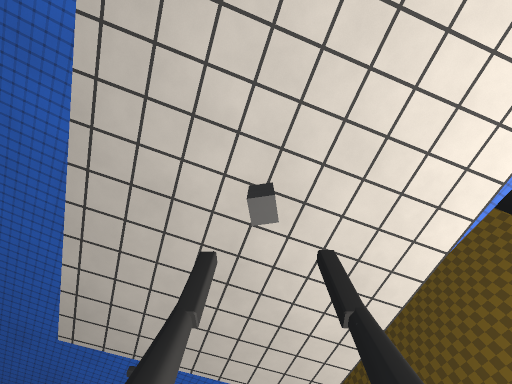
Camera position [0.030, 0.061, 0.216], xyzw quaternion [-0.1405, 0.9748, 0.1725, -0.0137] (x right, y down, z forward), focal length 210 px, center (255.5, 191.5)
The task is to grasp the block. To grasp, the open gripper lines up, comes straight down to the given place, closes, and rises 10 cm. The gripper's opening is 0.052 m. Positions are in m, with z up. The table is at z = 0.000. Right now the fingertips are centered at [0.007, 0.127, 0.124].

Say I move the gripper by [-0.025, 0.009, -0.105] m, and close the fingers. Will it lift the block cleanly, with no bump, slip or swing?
No.

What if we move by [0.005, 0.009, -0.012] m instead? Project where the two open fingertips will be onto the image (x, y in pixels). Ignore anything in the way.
[209, 254] and [297, 253]

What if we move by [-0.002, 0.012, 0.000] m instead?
[216, 275] and [312, 274]
